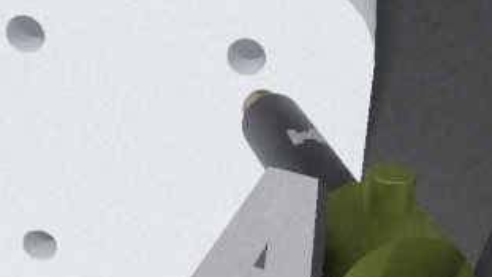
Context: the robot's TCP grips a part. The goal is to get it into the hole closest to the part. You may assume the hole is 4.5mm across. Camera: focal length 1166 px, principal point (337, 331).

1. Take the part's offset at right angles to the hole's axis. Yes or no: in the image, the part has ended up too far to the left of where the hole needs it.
No

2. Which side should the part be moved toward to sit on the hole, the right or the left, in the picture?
left

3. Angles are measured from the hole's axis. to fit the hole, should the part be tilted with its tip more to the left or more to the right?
right

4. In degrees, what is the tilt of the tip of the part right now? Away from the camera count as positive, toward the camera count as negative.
+8°

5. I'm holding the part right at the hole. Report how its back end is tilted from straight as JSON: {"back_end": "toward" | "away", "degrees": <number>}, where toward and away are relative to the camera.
{"back_end": "toward", "degrees": 8}

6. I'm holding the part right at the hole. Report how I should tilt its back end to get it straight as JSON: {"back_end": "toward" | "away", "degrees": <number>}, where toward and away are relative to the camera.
{"back_end": "away", "degrees": 8}
